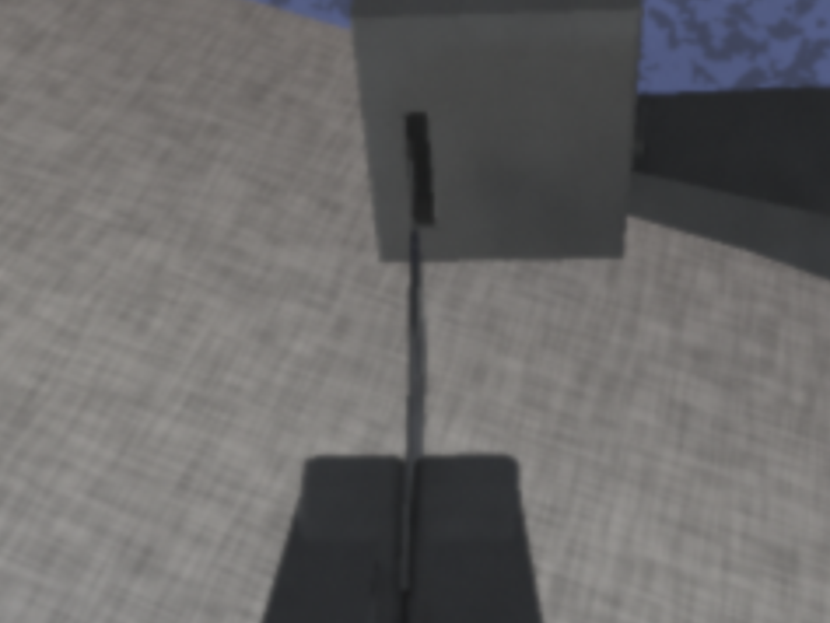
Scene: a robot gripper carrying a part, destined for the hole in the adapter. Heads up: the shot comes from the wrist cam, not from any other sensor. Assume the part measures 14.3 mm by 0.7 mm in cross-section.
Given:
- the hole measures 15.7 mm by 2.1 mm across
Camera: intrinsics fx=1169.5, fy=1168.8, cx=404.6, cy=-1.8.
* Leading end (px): (419, 282)
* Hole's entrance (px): (420, 173)
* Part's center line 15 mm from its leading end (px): (415, 432)
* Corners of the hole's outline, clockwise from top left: (404, 115), (427, 114), (435, 227), (414, 227)
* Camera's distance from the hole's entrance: 11.4 cm
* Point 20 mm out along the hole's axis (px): (416, 350)
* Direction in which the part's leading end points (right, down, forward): [0.03, -0.62, 0.78]
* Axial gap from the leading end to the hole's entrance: 11 mm
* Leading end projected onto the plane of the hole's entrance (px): (421, 192)
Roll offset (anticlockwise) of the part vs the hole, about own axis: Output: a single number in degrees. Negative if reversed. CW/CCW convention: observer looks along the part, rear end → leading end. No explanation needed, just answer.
0.0
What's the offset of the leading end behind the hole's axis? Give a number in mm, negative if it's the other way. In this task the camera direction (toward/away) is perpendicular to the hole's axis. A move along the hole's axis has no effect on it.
3
